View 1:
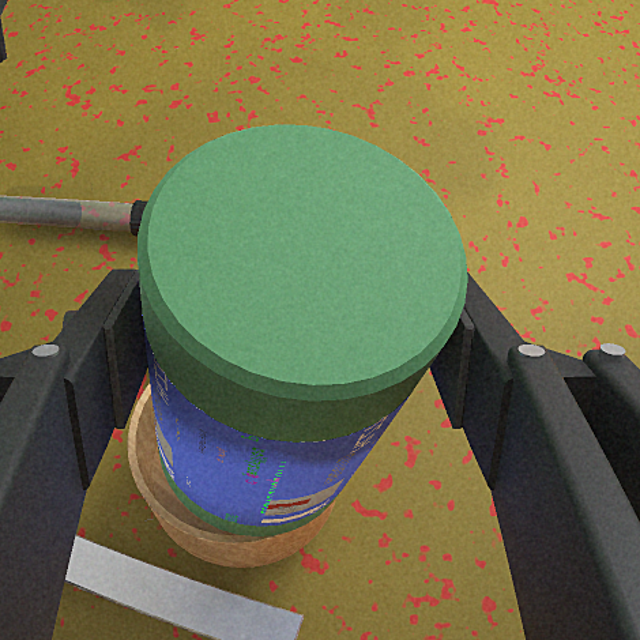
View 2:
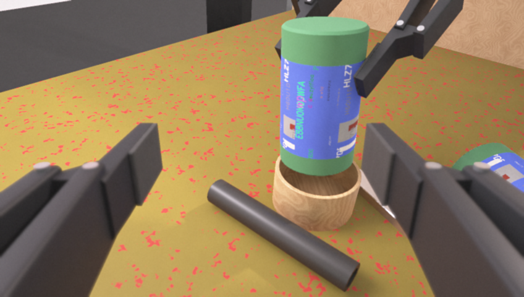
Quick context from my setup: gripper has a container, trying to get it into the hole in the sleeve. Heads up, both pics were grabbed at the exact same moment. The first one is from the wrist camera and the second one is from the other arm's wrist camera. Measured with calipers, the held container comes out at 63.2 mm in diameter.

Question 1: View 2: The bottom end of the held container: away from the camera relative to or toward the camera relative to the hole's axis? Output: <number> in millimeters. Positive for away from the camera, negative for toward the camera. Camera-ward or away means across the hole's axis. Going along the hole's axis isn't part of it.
7.6
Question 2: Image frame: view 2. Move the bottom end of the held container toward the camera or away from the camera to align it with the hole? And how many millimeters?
toward, 7.6 mm
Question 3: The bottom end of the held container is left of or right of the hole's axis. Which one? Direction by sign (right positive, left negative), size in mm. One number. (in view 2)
-3.7
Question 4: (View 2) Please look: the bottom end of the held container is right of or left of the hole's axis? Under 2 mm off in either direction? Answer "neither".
left
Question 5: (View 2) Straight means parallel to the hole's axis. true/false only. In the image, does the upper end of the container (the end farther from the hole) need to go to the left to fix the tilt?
false
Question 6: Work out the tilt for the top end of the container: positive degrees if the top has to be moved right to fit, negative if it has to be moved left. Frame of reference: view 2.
+5°
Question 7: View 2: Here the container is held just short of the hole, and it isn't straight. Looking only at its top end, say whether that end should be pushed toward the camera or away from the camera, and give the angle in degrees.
Toward the camera, 5°
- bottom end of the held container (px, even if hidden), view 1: (255, 443)
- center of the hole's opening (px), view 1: (235, 436)
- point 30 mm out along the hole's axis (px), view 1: (229, 398)
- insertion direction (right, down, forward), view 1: [0.00, 0.52, 0.85]
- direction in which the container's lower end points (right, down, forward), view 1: [-0.13, 0.49, 0.86]
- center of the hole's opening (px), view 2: (318, 168)
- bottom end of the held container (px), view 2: (316, 157)
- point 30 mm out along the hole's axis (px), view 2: (323, 140)
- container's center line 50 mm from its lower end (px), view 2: (319, 104)
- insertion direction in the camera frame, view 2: [-0.05, 0.81, 0.58]
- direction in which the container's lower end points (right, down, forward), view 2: [0.01, 0.87, 0.49]
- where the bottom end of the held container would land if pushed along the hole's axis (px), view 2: (315, 162)
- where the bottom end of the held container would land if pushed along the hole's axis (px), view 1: (256, 449)
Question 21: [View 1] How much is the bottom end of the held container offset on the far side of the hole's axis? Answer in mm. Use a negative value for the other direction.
-5.8
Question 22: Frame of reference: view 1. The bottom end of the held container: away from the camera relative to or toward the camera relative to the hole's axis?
toward
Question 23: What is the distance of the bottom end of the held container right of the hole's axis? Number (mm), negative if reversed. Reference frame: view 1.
6.2
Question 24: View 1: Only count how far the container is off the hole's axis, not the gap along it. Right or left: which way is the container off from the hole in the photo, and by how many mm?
Right, 6.2 mm
